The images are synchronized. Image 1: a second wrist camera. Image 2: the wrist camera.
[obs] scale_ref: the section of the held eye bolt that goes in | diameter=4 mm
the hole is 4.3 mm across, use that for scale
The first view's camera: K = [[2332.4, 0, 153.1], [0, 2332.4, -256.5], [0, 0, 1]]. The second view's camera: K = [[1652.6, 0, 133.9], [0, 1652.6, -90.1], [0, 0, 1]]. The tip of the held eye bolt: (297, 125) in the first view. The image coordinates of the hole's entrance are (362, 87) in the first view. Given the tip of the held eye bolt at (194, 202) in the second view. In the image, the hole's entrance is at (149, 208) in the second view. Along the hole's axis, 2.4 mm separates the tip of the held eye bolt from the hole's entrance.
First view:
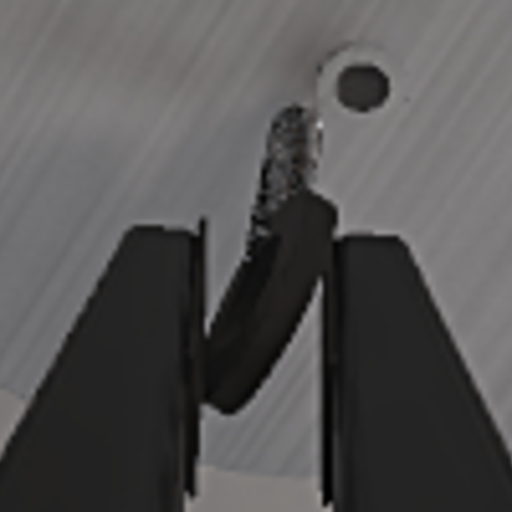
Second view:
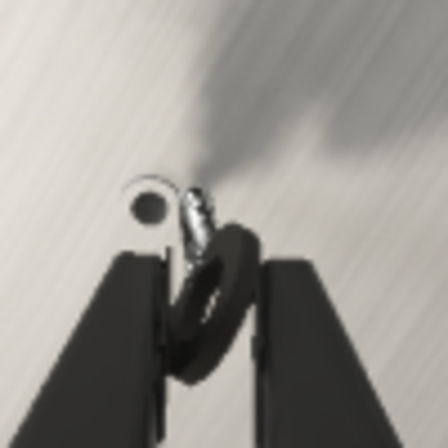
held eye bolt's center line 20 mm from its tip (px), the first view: (268, 276)
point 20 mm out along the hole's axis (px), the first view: (369, 233)
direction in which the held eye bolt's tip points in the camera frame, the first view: [0.15, -0.37, 0.92]
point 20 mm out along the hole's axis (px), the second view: (139, 297)
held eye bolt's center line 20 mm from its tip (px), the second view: (209, 290)
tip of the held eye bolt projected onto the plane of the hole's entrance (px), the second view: (194, 192)
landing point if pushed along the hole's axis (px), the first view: (297, 109)
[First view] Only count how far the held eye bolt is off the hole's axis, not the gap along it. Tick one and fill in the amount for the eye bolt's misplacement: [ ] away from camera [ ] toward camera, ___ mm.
Away from camera, 1.9 mm
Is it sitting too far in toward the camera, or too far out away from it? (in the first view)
Too far out away from it
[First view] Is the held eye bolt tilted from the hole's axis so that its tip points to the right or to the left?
right
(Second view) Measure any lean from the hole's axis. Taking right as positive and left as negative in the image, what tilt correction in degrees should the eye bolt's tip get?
5°
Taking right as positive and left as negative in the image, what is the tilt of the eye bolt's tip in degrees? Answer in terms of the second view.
-5°
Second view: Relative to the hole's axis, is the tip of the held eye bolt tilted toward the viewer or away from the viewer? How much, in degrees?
1° away
